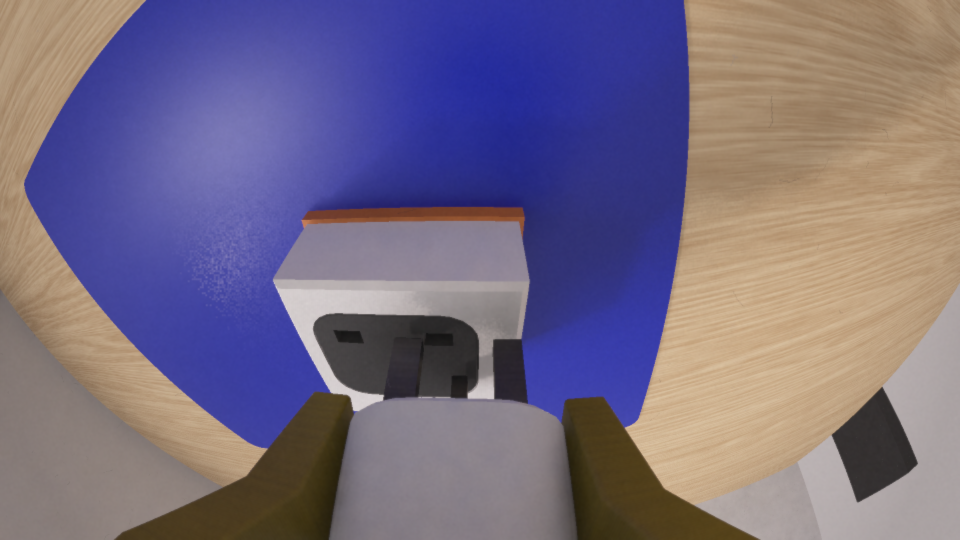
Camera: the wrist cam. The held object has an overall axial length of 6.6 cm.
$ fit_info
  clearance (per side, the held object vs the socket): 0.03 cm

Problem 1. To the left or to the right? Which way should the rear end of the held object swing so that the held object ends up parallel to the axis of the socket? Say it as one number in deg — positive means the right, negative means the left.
0
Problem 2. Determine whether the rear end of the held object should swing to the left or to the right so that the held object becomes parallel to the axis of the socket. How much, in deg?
0°
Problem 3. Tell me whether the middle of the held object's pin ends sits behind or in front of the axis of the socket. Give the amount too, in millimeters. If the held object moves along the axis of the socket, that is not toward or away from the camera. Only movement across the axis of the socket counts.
in front, 4.0 mm
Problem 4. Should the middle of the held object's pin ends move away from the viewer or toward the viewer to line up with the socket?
away
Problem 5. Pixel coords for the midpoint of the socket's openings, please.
(398, 361)
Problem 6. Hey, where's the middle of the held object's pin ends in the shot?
(459, 366)
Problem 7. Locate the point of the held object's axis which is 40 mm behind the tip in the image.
(453, 532)
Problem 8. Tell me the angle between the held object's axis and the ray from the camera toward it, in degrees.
56°
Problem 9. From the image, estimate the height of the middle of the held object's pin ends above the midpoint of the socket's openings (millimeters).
2.2 mm
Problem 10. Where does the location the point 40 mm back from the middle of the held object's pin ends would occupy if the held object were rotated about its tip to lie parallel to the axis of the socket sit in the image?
(455, 532)
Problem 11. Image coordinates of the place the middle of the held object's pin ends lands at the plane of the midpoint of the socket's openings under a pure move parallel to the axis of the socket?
(459, 359)
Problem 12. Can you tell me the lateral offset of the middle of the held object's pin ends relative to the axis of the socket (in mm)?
15.8 mm
